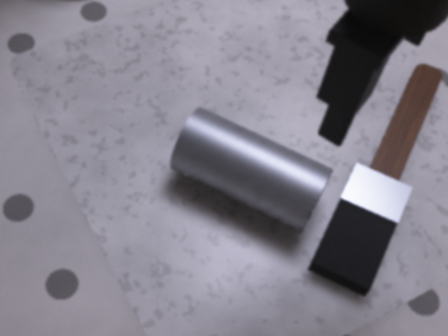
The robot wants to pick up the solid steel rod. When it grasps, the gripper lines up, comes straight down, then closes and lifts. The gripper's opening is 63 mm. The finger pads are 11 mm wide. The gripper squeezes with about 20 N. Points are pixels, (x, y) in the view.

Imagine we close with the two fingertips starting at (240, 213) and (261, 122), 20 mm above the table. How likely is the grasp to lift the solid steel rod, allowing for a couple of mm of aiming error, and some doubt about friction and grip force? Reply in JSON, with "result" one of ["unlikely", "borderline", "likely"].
{"result": "borderline"}
